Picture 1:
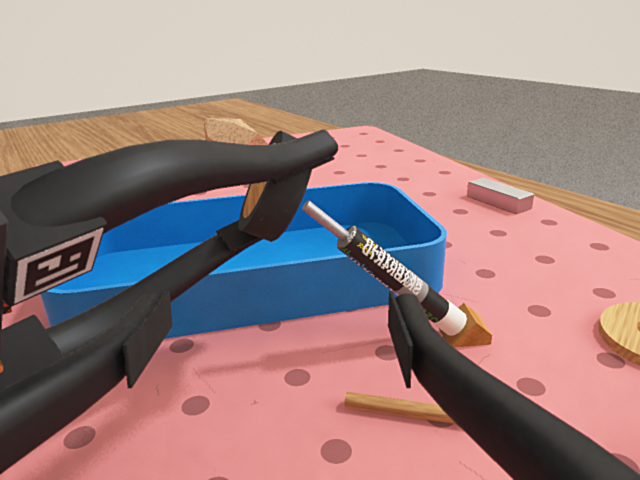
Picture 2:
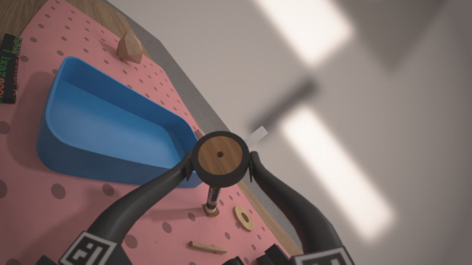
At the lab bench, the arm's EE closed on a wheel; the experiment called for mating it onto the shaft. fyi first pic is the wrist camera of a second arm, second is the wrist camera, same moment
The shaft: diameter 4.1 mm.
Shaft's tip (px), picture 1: (305, 205)
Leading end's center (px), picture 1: (291, 193)
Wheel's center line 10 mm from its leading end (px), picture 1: (264, 182)
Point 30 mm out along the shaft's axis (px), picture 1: (237, 151)
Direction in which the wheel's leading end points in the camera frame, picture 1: [0.88, 0.35, 0.31]
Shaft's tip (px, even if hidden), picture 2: (220, 168)
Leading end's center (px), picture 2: (221, 162)
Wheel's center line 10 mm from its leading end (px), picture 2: (220, 155)
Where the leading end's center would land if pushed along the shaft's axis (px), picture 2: (220, 168)
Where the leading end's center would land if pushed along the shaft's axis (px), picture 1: (305, 205)

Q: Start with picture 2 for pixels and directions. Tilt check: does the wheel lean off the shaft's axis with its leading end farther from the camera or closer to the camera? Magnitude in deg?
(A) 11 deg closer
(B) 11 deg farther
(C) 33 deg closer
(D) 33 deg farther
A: B

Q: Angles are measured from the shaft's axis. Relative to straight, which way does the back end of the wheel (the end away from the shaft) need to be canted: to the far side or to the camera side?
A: Far side

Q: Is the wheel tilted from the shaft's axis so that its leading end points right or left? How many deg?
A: 10 deg right

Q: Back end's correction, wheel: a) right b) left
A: a
